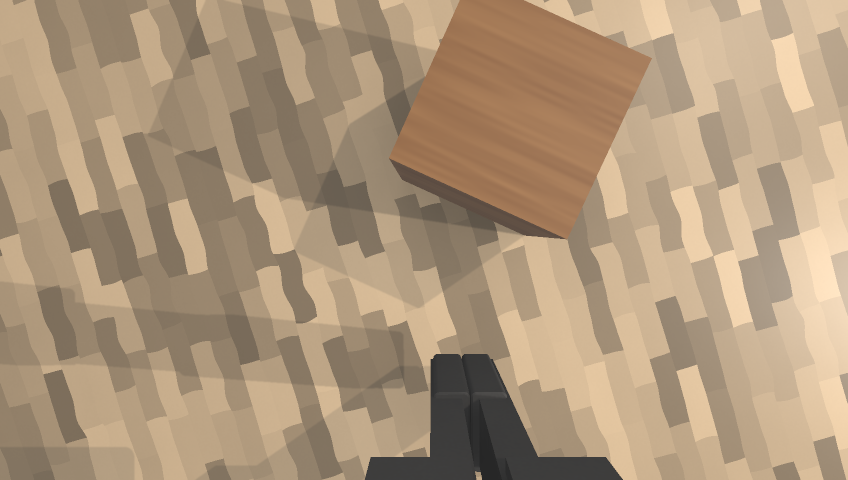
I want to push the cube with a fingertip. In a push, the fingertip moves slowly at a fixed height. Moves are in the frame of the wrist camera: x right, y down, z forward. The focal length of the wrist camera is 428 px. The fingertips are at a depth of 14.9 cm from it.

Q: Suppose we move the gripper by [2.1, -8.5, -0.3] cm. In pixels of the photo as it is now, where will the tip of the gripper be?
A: [525, 139]

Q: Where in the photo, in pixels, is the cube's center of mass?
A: [502, 130]

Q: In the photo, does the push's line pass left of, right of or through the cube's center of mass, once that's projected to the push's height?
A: Right of it

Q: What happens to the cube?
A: It slides, and turns counterclockwise by about 35° (seen from above).

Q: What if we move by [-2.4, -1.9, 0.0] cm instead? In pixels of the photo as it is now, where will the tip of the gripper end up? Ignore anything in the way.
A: [392, 328]

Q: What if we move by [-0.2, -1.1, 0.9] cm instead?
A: [453, 346]

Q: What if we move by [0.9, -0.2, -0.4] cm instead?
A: [489, 382]
